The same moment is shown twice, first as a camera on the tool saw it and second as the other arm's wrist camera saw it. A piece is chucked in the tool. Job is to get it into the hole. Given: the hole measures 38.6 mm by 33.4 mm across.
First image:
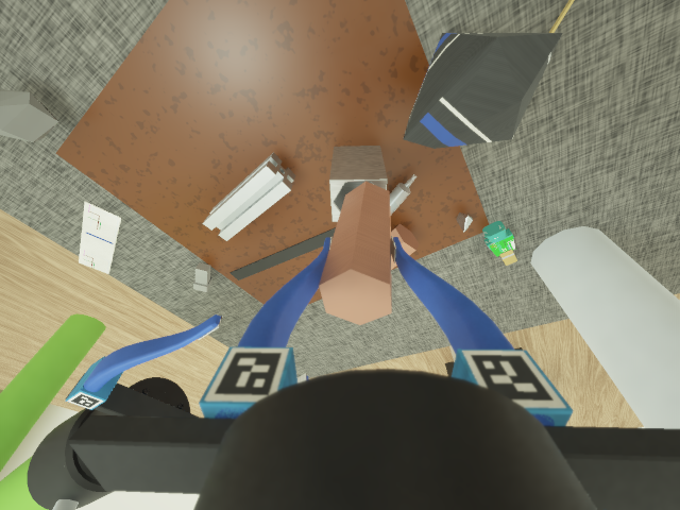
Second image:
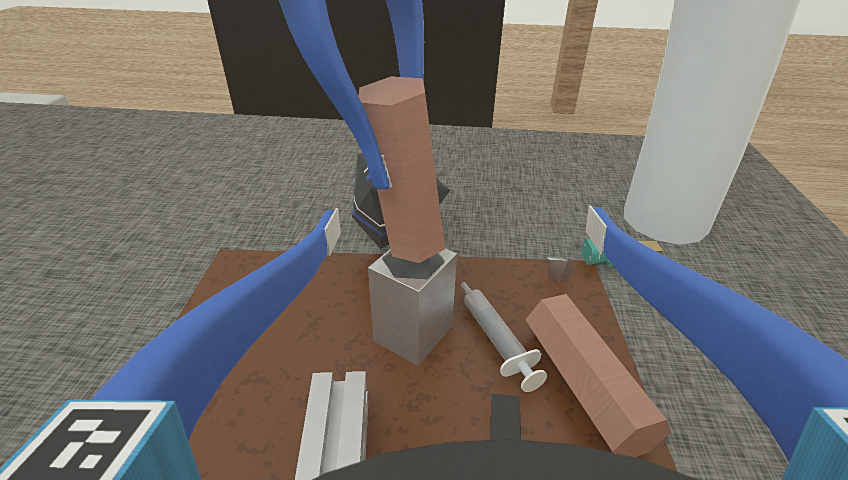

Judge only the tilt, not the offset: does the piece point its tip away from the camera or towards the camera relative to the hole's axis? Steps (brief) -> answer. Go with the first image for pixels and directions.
If it were straight, the piece would be seen about 32° from end-on
It's seen about 27° from end-on
Its back end leans 32 - 27 = 5° towards the camera, so its tip points away from the camera
Answer: Away

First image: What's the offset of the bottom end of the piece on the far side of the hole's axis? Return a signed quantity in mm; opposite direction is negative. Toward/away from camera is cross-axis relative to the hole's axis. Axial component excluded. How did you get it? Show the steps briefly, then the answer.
The first image: tip at (368, 204), hole at (358, 202)
The second image: tip at (417, 243), hole at (413, 259)
Let g be the gap along the axis, d the offset away from the first image's camera, and s the offset to the right in the first image
s ≈ 7.8 mm
In the first image it looks 2.4 mm out along the axis: 0.52 g + 0.85 d - 0.03 s = 2.4
In the second image it looks 10.5 mm out along the axis: 0.77 g - 0.33 d + 0.54 s = 10.5
Solving: g = 7.5 mm, d = -1.5 mm
Answer: -1.5

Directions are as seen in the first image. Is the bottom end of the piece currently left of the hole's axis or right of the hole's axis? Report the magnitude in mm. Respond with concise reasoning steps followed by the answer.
Tip at (368, 204), hole at (358, 202)
Gap along the axis ≈ 7.5 mm
Pushed straight in, it lands at (367, 199)
Its miss has a component of 9.9 px right
Scale that way ≈ 1.27 px/mm
Offset = 9.9 / 1.27 = 7.8 mm
Answer: Right, 7.8 mm

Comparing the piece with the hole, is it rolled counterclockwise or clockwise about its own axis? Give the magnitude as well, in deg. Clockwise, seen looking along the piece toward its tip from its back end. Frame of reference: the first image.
Clockwise, 23 degrees
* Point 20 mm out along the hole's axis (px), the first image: (358, 216)
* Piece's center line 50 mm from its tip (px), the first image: (363, 241)
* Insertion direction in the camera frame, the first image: [0.03, -0.68, 0.74]
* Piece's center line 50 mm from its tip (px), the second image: (405, 174)
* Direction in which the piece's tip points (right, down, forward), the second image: [0.12, 0.77, 0.63]
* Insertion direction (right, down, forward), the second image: [-0.01, 0.80, 0.60]
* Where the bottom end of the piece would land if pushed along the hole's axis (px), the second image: (417, 252)

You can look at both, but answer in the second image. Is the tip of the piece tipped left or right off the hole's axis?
Right

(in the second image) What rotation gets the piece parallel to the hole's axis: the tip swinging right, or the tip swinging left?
Left
